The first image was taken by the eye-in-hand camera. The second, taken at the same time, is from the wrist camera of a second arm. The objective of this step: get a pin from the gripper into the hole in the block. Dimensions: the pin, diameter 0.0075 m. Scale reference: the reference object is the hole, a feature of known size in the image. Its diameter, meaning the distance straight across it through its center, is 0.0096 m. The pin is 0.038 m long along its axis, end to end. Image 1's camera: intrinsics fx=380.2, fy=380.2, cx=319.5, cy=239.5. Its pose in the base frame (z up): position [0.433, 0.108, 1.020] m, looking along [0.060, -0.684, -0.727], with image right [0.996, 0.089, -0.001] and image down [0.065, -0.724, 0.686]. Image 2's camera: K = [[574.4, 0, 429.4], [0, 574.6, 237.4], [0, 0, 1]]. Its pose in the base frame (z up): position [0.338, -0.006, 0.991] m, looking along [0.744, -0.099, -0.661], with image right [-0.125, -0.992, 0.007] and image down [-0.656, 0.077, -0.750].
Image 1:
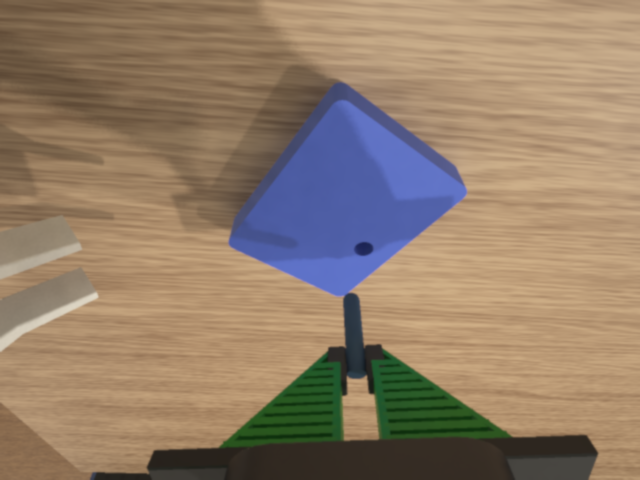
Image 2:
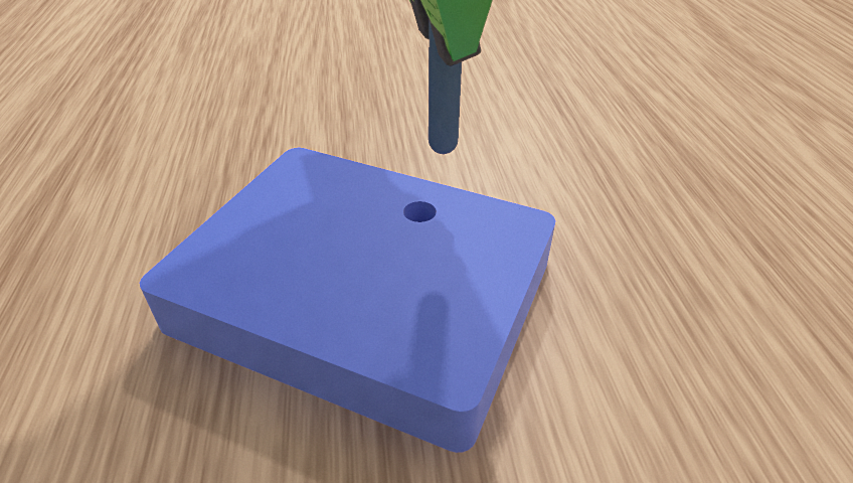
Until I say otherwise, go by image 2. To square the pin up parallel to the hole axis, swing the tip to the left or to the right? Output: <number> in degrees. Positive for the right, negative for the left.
0
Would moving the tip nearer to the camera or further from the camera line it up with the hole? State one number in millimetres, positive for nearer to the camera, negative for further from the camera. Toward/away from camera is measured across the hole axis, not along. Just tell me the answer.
-6
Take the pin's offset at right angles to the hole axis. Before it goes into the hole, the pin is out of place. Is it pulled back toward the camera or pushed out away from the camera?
Pulled back
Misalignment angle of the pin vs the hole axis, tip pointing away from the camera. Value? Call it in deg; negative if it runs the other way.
0
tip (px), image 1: (350, 294)
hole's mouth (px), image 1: (363, 249)
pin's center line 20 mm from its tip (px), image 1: (353, 332)
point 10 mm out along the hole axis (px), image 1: (365, 264)
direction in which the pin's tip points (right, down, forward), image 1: [0.00, -0.69, 0.73]
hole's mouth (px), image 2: (419, 211)
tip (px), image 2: (442, 151)
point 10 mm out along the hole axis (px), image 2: (419, 183)
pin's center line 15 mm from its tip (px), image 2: (444, 97)
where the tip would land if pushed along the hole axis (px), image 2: (440, 225)
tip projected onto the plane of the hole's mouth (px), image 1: (348, 255)
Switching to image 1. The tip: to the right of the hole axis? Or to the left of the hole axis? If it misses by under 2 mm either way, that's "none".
left
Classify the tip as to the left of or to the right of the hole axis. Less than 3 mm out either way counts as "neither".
left
